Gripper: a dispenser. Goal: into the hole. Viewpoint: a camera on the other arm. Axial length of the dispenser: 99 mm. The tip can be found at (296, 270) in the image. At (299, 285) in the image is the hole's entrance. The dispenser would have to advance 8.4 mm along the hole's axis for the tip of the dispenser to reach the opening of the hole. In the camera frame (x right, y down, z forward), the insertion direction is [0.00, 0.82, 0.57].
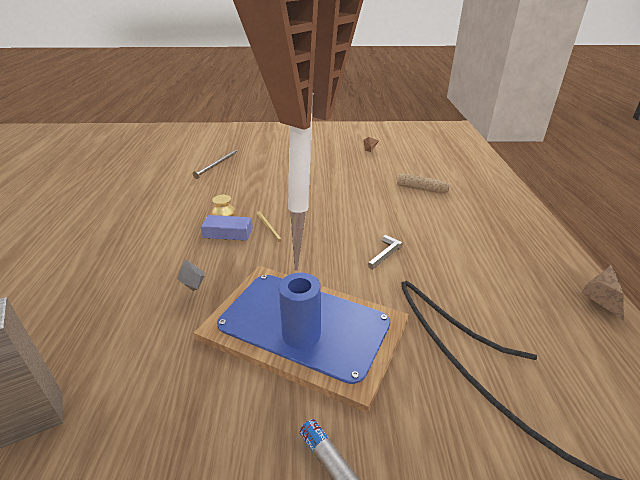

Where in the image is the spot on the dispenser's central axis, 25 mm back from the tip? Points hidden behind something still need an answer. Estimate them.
(297, 231)
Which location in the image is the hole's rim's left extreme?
(287, 286)
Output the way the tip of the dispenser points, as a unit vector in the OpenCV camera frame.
[-0.05, 0.88, 0.46]
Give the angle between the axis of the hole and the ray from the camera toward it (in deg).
48.7
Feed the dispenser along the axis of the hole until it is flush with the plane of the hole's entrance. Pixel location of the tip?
(296, 281)
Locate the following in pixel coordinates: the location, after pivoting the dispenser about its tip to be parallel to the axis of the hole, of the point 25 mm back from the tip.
(294, 234)
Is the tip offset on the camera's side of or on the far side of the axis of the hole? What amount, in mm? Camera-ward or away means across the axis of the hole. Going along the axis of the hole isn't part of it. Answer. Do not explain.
4.1 mm to the far side
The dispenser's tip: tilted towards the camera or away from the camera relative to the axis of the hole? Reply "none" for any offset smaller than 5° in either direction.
Towards
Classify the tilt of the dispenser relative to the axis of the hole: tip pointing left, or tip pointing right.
Left
